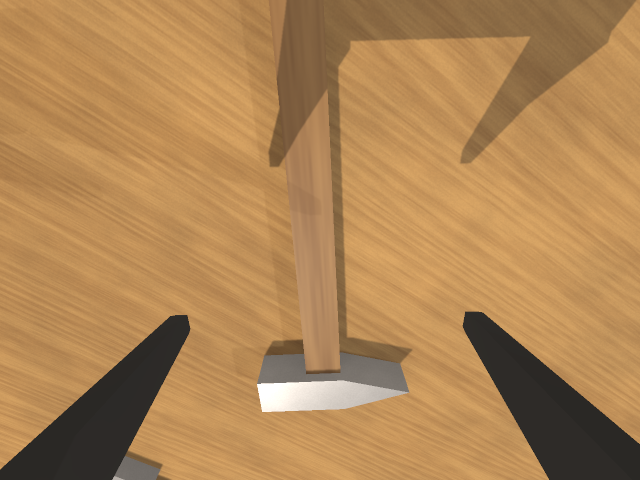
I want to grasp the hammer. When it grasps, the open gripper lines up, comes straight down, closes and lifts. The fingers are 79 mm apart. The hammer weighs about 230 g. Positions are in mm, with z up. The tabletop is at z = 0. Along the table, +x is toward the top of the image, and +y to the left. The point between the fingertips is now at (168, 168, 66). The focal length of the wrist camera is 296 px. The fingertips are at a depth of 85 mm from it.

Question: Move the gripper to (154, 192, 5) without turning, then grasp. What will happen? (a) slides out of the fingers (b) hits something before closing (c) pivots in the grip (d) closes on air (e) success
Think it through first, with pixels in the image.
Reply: Open fingertips: (197, 268) and (356, 266)
Their height above the table: 5 mm
Way in: clear.
The fingers overlap it by 10 mm from their tips.
Width at the pads: 21 mm
Once gripped, the pads press on it about 15° from head-on.
Weight: about 230 g
Center of mass: (318, 364), 57 mm horizontally from the middle of where it's gripped
That's more twist than the pads can resist.
Answer: c
